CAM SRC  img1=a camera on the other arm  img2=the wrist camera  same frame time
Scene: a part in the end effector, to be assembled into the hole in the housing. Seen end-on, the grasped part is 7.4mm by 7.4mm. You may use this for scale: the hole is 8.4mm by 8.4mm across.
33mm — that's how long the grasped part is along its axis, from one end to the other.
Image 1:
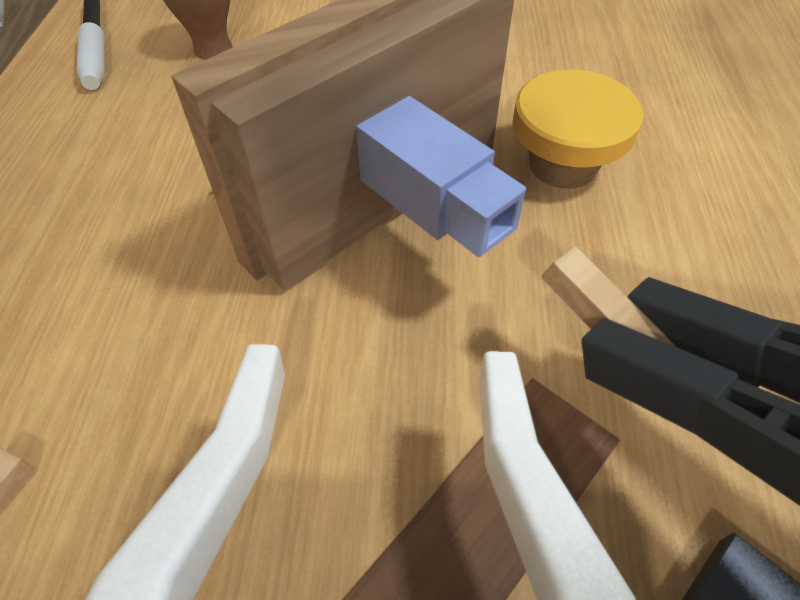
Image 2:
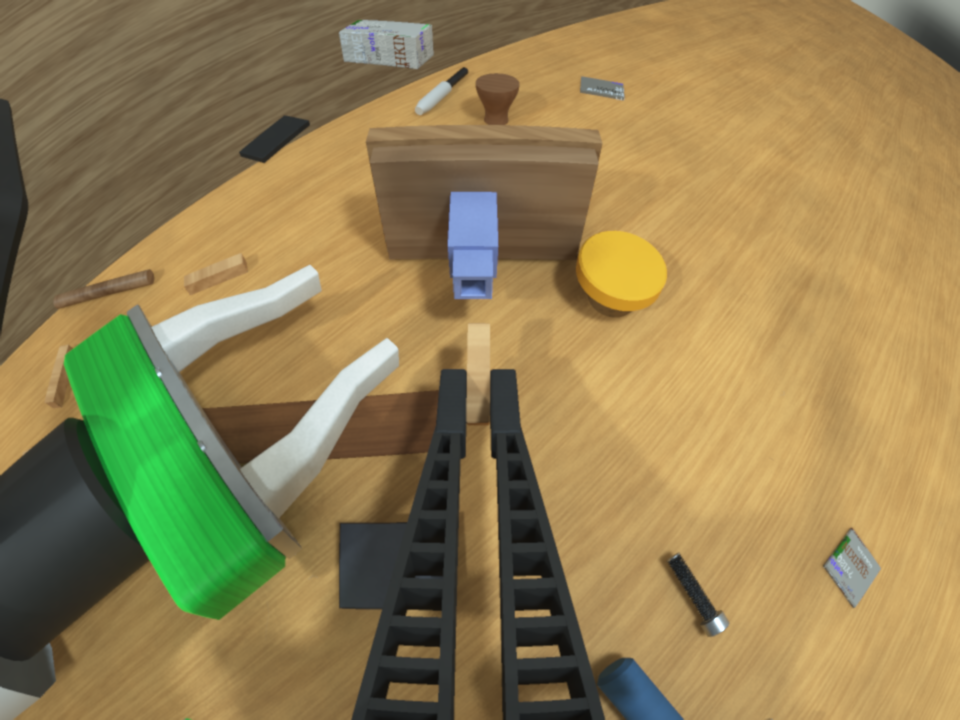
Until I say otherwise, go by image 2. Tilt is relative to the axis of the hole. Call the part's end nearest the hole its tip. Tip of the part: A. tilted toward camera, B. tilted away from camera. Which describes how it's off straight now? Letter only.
A
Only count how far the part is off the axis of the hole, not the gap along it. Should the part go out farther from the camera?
No
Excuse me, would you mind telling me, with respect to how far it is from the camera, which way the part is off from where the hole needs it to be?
Too far from the camera
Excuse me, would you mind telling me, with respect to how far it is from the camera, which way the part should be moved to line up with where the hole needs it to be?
Nearer the camera
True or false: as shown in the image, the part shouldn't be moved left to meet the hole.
False
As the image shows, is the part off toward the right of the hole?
Yes
